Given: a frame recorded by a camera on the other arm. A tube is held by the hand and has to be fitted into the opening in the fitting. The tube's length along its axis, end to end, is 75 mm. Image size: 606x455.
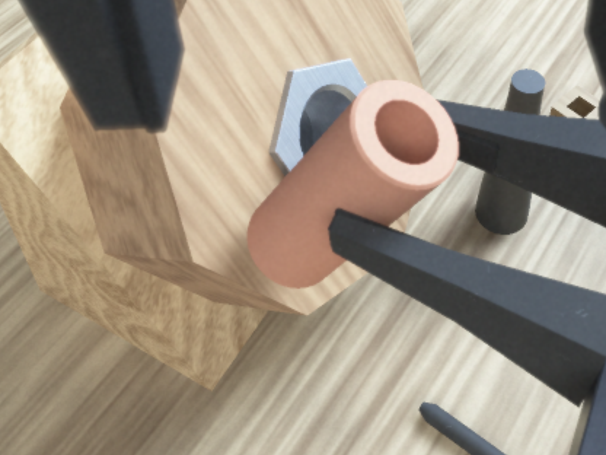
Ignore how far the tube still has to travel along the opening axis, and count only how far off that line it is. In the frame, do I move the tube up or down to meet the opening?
up
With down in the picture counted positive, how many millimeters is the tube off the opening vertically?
33.8 mm
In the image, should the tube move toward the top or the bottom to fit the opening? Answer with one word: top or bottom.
top
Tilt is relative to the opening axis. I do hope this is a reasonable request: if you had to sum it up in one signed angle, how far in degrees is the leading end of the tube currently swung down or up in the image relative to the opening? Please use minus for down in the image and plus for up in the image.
-23°
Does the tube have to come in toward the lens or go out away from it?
out
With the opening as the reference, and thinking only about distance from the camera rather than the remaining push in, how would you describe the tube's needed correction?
Further from the camera
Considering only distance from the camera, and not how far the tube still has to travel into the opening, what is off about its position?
It is too close to the camera
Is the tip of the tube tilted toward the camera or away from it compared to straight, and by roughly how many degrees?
Away from the camera, 20°
